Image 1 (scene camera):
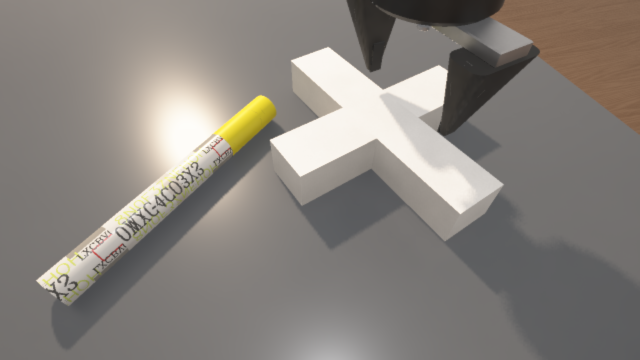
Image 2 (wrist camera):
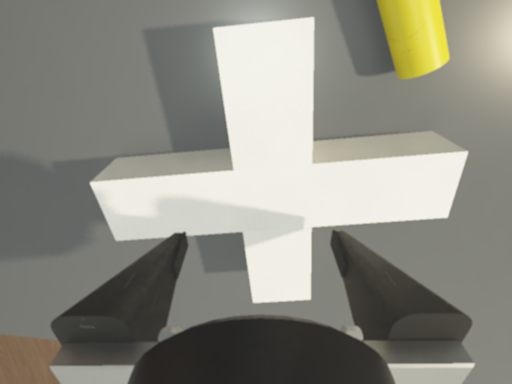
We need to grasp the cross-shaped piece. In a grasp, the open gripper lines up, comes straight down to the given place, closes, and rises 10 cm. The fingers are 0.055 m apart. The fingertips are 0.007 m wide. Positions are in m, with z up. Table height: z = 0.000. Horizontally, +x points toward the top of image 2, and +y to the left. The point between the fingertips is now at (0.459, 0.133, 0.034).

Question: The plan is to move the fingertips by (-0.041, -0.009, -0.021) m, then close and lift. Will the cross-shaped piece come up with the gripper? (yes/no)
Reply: yes
